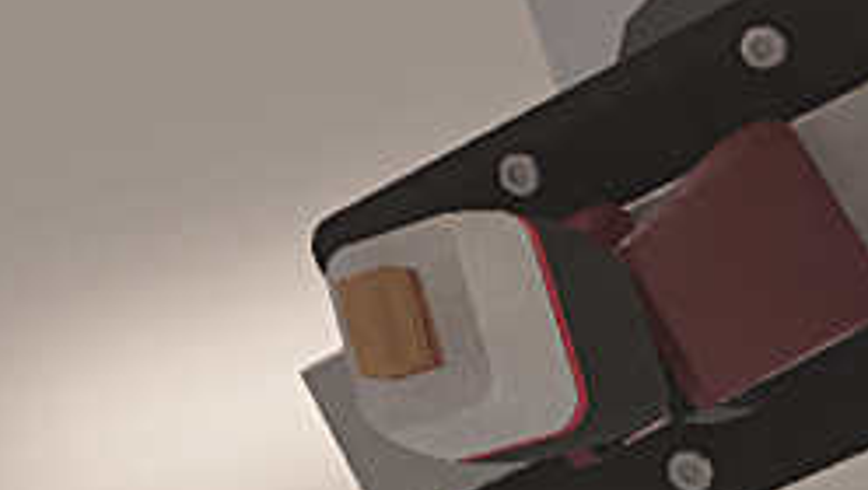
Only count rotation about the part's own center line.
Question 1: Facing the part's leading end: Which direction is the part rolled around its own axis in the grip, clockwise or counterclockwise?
clockwise
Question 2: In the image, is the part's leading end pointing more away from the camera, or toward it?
toward
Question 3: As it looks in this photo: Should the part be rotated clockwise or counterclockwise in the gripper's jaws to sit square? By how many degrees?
8 degrees counterclockwise
